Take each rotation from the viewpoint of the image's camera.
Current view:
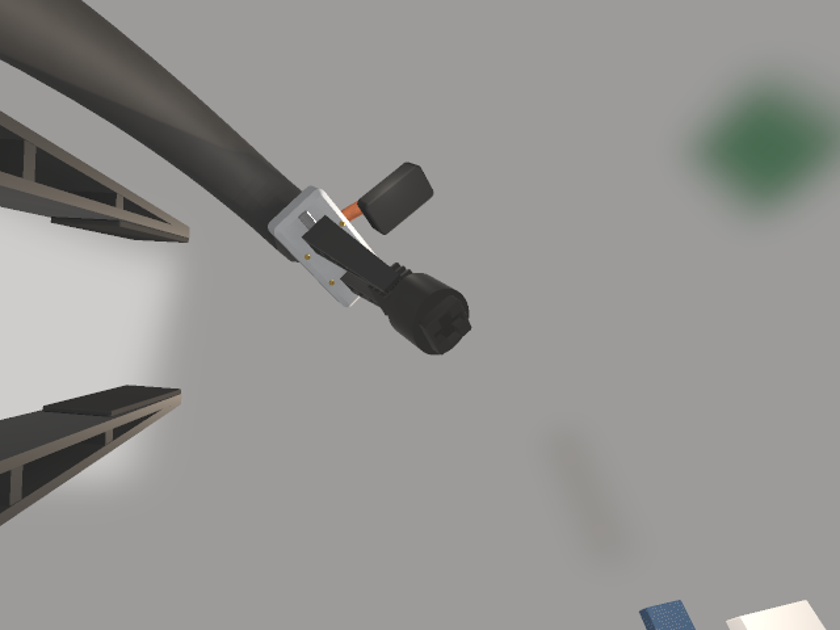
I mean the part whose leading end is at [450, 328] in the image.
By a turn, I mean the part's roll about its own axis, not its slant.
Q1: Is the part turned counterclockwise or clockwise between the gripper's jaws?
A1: Clockwise
